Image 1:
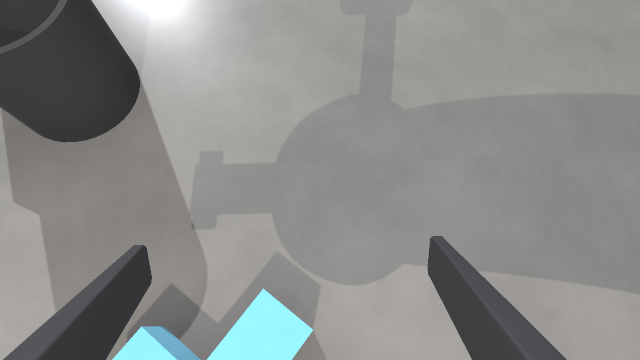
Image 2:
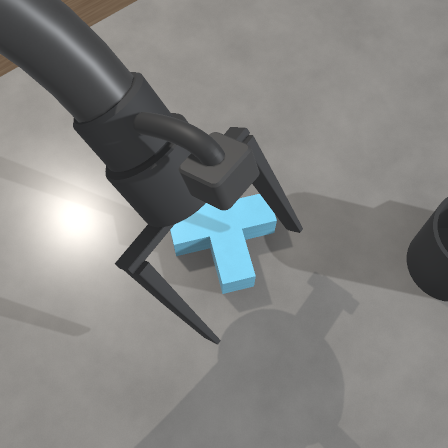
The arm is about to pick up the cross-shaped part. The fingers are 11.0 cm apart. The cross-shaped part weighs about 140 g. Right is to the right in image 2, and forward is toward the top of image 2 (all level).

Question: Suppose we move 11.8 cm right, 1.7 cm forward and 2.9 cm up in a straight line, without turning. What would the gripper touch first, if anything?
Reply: Nothing
